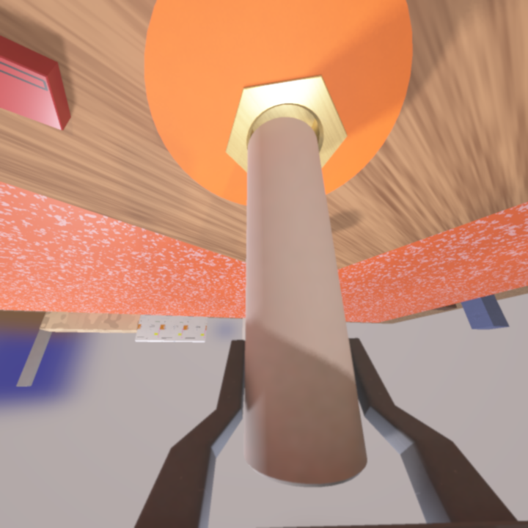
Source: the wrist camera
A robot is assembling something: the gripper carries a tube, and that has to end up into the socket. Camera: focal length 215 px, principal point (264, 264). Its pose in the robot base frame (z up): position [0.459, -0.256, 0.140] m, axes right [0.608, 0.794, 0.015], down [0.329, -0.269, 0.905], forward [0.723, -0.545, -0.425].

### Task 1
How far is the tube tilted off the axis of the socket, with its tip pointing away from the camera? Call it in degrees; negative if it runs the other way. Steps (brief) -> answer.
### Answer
Tip at (282, 151)
50 mm back along its center line: (287, 231)
If it were straight, that would be at (287, 228)
The difference has a component of 3.4 px further from the camera
At about 1.25 px/mm, that's 3.4 / 1.25 = 2.7 mm
Its rear end leans asin(2.7 / 50) = 3° that way, so its tip points nearer to the camera
Answer: -3

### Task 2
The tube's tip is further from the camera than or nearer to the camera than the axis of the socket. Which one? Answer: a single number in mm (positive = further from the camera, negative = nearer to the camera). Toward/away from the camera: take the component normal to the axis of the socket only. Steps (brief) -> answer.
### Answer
Tip at (282, 151), socket at (284, 144)
Gap along the axis ≈ 5.6 mm
Pushed straight in, it lands at (281, 144)
Its miss has a component of 0.4 px nearer to the camera
Scale that way ≈ 1.65 px/mm
Offset = 0.4 / 1.65 = 0.2 mm
Answer: -0.2

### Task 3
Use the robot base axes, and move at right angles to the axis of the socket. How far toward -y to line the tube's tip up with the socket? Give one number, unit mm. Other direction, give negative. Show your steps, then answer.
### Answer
Move to the right ≈ 1.6 mm, along [0.48, 0.88, 0.00]
Move further from the camera ≈ 0.3 mm, along [0.88, -0.48, 0.00]
y: 1.6 × 0.88 + 0.3 × -0.48 = 1.3 mm
Answer: -1.3

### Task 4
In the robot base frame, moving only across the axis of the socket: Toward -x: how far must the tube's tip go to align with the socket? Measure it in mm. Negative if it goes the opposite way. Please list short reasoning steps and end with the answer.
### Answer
Move to the right ≈ 1.6 mm, along [0.48, 0.88, 0.00]
Move further from the camera ≈ 0.3 mm, along [0.88, -0.48, 0.00]
x: 1.6 × 0.48 + 0.3 × 0.88 = 1.0 mm
Answer: -1.0

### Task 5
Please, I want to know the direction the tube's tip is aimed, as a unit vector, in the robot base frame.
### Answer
[-0.05, 0.03, -1.00]

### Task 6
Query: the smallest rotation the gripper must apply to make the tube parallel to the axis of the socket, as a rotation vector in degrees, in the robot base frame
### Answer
[-2, -3, 0]

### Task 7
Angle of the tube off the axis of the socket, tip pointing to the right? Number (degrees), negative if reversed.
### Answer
0

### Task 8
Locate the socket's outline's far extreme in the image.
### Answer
(286, 172)

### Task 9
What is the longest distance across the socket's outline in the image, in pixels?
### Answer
72 px

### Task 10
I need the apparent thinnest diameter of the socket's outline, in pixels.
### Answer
63 px

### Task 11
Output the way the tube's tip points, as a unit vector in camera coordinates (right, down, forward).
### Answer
[-0.02, -0.93, 0.38]

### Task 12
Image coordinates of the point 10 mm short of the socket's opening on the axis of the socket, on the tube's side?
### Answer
(285, 157)

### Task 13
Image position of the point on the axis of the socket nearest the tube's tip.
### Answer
(285, 151)
